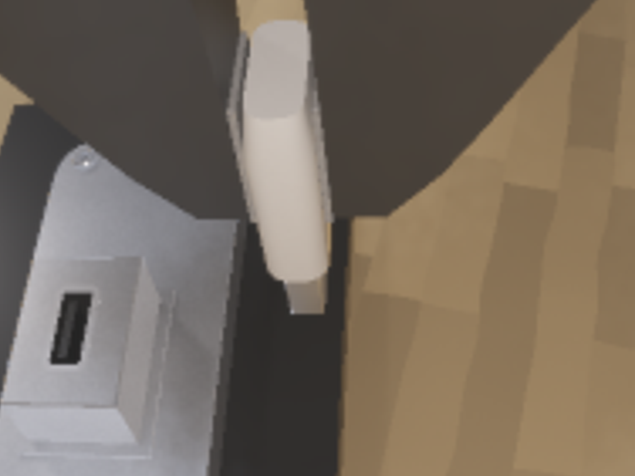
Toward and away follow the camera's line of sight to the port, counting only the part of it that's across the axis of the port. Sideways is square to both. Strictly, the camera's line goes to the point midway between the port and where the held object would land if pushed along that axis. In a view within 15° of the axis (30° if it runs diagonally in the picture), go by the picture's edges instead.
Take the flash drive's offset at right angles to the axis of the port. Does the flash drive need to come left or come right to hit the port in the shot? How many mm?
Left, 34 mm
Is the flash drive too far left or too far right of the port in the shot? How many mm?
Right, 34 mm
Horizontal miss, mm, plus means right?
34 mm
